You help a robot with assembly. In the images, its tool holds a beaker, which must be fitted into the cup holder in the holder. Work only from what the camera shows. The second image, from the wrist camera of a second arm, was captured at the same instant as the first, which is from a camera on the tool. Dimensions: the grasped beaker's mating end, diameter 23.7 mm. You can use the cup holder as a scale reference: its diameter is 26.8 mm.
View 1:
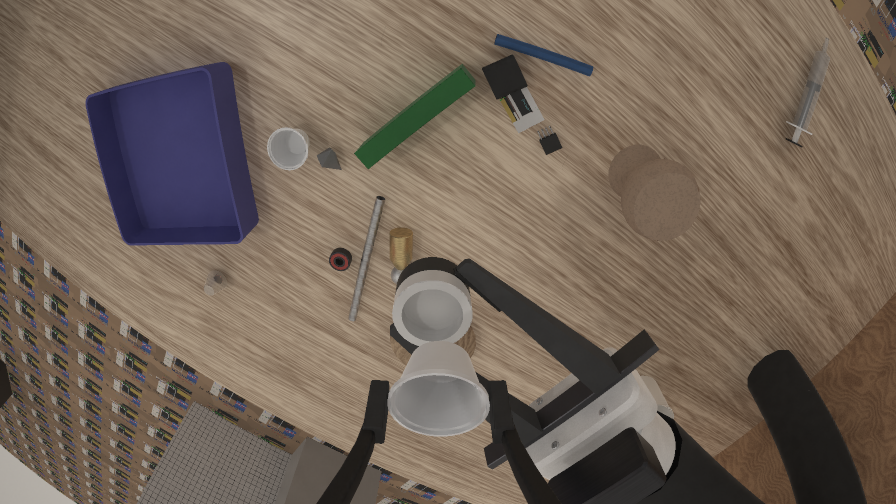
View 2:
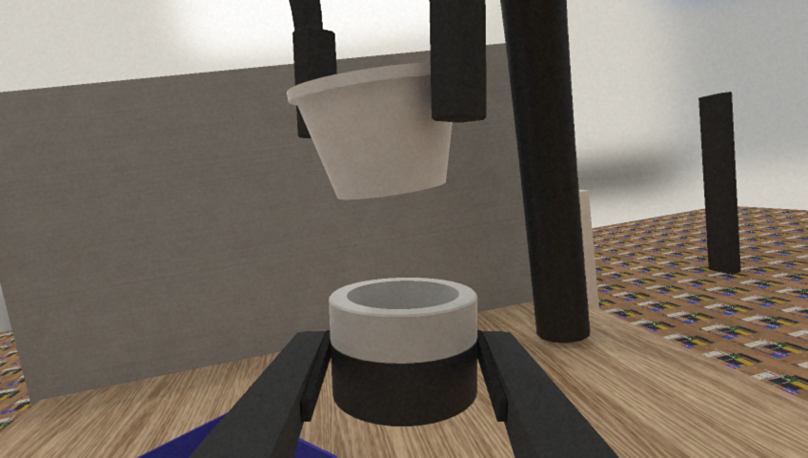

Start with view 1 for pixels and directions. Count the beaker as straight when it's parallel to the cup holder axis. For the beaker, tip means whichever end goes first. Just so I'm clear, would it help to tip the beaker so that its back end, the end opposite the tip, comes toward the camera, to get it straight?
Yes

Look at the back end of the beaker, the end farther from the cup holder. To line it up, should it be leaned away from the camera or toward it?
Toward it

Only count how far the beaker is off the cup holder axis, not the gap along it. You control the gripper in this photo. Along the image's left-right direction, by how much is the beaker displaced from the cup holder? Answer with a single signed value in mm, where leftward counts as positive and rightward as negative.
-3.4 mm

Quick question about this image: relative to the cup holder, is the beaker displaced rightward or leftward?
It's displaced rightward.

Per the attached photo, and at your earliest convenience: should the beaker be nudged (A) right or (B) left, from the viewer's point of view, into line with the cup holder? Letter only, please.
B

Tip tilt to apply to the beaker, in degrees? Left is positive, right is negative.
+2°

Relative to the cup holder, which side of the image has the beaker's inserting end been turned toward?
Right

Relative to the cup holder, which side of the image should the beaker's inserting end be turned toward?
Left

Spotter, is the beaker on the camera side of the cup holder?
No

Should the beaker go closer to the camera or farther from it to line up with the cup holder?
Closer

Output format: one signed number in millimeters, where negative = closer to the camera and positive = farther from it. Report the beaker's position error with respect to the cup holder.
6.1
